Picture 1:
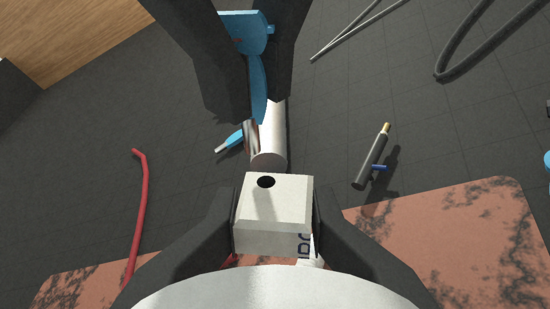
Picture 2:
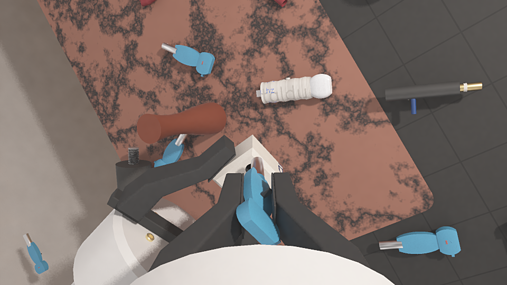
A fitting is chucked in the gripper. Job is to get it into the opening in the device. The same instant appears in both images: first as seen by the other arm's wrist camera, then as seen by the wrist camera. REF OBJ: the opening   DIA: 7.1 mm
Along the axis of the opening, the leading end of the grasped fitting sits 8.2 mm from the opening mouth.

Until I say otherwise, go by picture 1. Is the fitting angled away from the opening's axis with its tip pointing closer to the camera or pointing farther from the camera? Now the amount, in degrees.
3 degrees closer
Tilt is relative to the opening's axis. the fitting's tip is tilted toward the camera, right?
yes
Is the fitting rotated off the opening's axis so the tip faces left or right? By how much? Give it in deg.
2 degrees right
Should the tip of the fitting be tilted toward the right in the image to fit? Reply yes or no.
no
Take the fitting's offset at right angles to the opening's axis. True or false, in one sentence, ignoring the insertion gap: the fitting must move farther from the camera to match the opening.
False, it must not move farther from the camera.
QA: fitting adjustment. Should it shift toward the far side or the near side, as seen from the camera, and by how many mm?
Near side, 8.9 mm
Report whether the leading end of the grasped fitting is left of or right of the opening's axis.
Left
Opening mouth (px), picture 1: (266, 181)
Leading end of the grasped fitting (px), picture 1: (252, 150)
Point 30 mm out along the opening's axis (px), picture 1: (263, 114)
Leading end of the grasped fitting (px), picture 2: (257, 162)
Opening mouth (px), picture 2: (252, 169)
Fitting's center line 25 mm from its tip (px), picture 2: (257, 191)
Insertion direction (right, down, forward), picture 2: [0.00, -0.49, 0.87]
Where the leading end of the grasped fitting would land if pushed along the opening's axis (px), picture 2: (257, 153)
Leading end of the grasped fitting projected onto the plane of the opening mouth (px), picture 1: (254, 167)
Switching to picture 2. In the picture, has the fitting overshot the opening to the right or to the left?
It has overshot to the right.
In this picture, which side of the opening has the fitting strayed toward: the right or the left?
It has strayed toward the right.
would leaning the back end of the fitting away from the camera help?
yes
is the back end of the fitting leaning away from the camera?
no
